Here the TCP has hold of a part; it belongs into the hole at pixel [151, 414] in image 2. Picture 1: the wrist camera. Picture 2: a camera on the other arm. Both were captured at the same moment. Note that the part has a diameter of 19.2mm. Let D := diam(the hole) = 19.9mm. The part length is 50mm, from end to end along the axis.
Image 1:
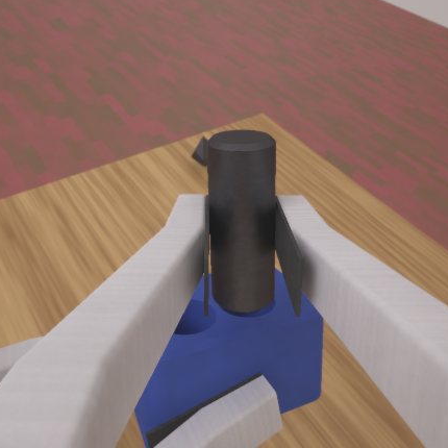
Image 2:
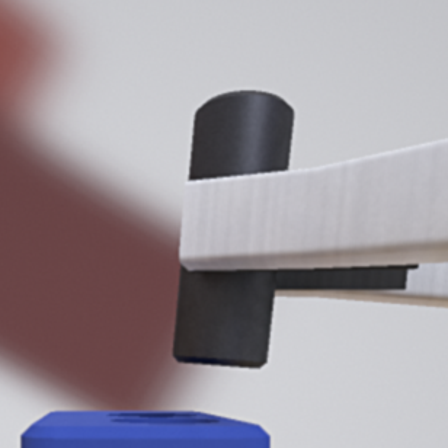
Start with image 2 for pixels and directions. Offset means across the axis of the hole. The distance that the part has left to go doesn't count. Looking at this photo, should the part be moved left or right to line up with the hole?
It should be moved left.
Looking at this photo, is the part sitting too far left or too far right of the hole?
It's sitting too far right.
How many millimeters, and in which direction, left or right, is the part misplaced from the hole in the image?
13.9 mm, right
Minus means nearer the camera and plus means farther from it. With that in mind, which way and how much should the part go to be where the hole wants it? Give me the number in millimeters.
+5.8 mm
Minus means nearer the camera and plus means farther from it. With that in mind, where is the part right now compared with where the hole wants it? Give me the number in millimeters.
-5.8 mm
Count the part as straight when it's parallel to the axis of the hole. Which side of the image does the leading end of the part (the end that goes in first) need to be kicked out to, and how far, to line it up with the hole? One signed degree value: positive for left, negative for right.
-4.9°
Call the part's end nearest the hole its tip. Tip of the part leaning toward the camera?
No
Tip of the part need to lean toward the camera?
Yes
